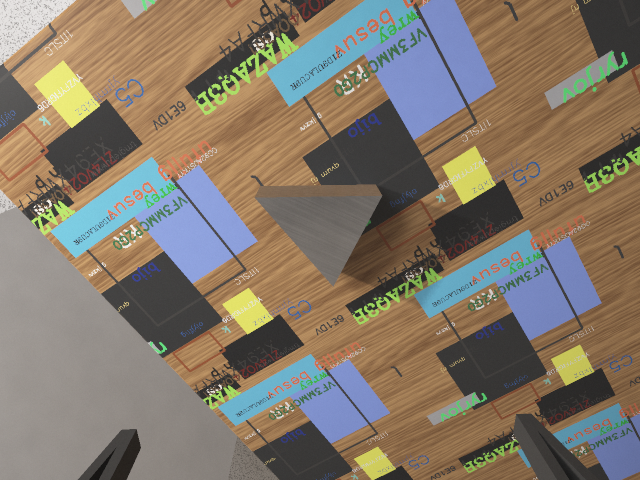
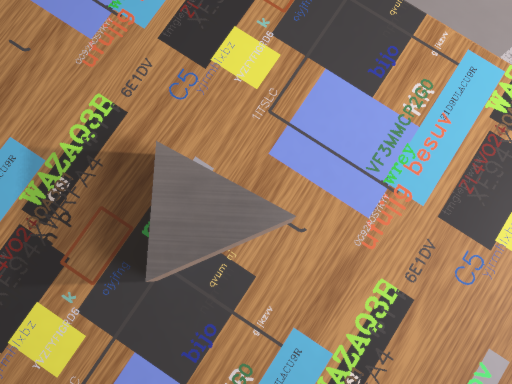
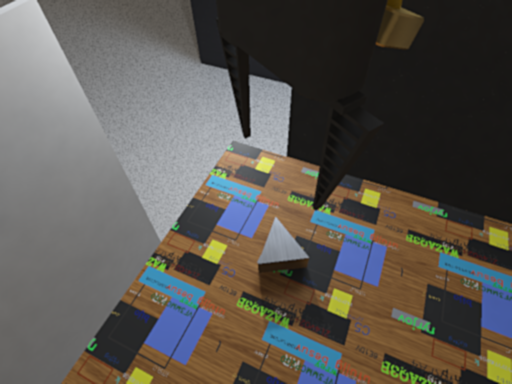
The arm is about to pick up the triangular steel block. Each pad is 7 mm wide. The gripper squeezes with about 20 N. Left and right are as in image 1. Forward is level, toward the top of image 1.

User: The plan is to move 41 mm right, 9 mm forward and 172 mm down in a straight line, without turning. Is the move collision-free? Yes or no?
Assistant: No
